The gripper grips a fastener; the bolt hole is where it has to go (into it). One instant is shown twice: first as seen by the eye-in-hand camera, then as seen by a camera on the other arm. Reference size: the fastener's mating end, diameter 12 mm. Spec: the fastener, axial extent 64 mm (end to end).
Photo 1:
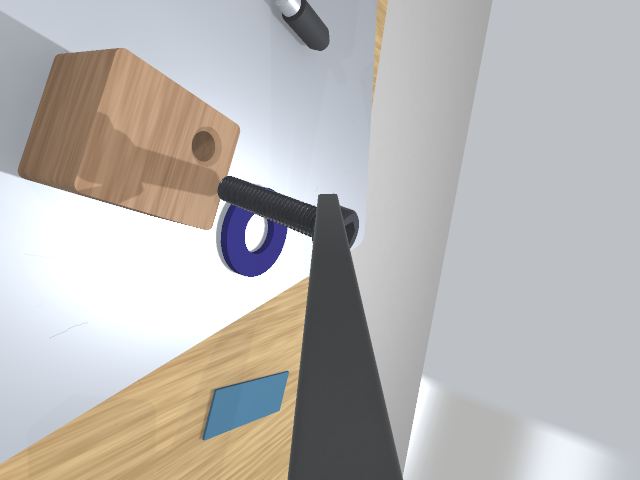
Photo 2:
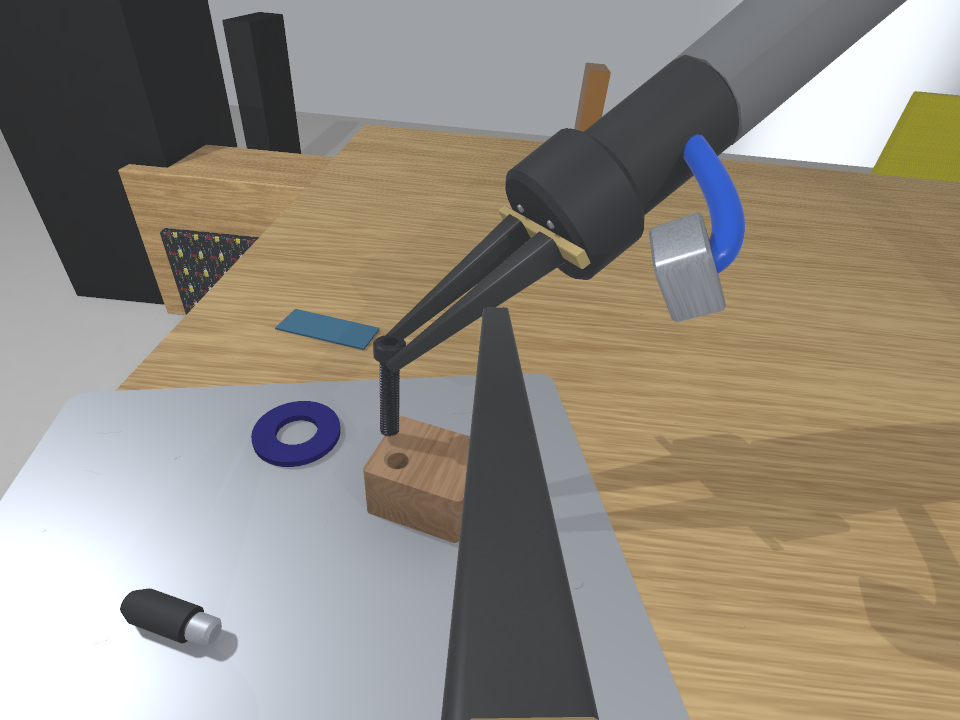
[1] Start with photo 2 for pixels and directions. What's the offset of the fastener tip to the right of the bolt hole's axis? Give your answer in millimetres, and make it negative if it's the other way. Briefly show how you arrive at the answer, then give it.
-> Tip at [389, 431], bolt hole at [398, 458]
Gap along the axis ≈ 5.7 mm
Pushed straight in, it lands at [389, 437]
Its miss has a component of 7.3 px to the left
Scale that way ≈ 1.63 px/mm
Offset = 7.3 / 1.63 = 4.5 mm
Answer: -4.5

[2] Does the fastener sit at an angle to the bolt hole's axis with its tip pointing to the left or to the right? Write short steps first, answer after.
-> Tip at [389, 431]
50 mm back along its center line: [389, 362]
If it were straight, that would be at [386, 369]
The difference has a component of 3.1 px to the right
At about 1.76 px/mm, that's 3.1 / 1.76 = 1.8 mm
Its back end leans asin(1.8 / 50) = 2° that way, so its tip points to the left
Answer: left

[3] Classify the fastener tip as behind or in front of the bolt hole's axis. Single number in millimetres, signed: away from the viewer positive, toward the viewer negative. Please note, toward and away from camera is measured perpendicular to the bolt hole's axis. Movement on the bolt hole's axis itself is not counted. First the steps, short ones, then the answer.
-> Photo 2: tip at [389, 431], bolt hole at [398, 458]
Photo 1: tip at [227, 188], bolt hole at [207, 146]
Let g be the gap along the axis, d the offset away from photo 2's camera, and s the offset to the right in photo 2
s ≈ -4.5 mm
In photo 2 it looks 17.3 mm out along the axis: 0.66 g + 0.75 d + 0.01 s = 17.3
In photo 1 it looks 17.1 mm across the axis (down is positive): 0.99 d + 0.17 s = 17.1
Solving: g = 5.8 mm, d = 18.0 mm
Answer: 18.0

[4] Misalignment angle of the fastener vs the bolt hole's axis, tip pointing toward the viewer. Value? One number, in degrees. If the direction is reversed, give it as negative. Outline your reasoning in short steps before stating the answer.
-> If it were straight, the fastener would be seen about 44° from end-on
It's seen about 52° from end-on
Its back end leans 52 - 44 = 8° away from the viewer, so its tip points toward the viewer
Answer: 8
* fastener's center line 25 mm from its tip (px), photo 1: [268, 204]
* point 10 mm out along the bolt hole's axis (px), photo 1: [223, 148]
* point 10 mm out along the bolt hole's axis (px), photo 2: [397, 447]
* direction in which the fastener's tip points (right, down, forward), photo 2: [-0.09, 0.87, 0.49]
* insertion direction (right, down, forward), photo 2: [-0.07, 0.79, 0.61]
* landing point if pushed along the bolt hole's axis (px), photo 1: [218, 186]

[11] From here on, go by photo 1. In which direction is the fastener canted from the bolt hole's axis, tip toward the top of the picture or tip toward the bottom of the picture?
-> up

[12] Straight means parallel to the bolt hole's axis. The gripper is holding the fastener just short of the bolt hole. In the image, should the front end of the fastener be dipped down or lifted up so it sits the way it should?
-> down
